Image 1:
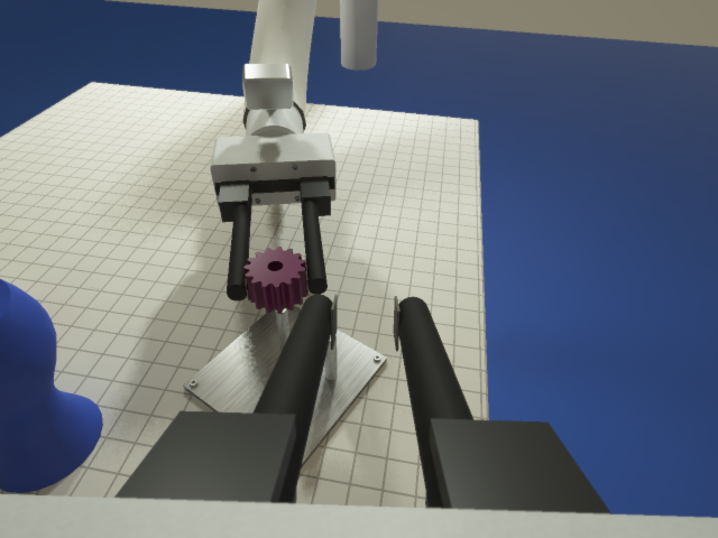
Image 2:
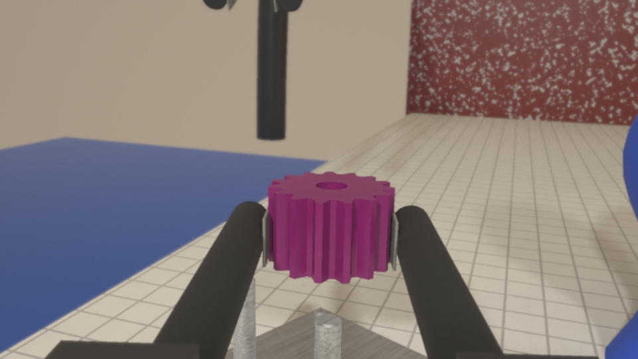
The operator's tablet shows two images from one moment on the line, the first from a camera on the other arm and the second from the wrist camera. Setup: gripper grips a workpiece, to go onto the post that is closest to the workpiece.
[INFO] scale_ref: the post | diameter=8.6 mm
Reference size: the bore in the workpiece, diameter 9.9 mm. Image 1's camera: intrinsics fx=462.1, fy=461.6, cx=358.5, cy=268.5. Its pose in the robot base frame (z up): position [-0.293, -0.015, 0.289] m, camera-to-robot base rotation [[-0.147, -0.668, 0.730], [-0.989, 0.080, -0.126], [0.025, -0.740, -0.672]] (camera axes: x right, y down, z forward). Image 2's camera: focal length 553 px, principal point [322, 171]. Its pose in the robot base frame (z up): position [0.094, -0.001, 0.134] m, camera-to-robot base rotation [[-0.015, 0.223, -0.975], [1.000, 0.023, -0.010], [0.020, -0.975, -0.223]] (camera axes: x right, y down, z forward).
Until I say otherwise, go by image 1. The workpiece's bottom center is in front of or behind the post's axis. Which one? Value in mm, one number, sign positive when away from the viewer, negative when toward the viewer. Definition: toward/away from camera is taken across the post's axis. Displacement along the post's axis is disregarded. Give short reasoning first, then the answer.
Image 1: bottom at [278, 292], post at [281, 309]
Image 2: bottom at [329, 258], post at [328, 319]
Let g be the gap along the axis, d the offset away from image 1's camera, and s the offset to the right in image 1
s ≈ -0.2 mm
In image 1 it looks 11.3 mm out along the axis: 0.69 g + 0.73 d = 11.3
In image 2 it looks 18.6 mm out along the axis: 0.88 g - 0.47 d - 0.04 s = 18.6
Solving: g = 19.5 mm, d = -3.0 mm
Final answer: -3.0
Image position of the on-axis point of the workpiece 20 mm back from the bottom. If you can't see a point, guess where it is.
[275, 270]
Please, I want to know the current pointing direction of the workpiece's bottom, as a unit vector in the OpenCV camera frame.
[-0.03, 0.74, 0.67]
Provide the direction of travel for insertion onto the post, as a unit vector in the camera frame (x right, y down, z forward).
[-0.03, 0.74, 0.67]
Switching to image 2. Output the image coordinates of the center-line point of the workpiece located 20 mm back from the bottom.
[331, 197]
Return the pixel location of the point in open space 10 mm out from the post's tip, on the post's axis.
[329, 290]
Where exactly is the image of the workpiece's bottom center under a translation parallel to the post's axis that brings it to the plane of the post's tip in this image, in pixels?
[328, 314]
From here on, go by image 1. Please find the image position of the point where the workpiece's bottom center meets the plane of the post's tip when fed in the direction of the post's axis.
[281, 312]
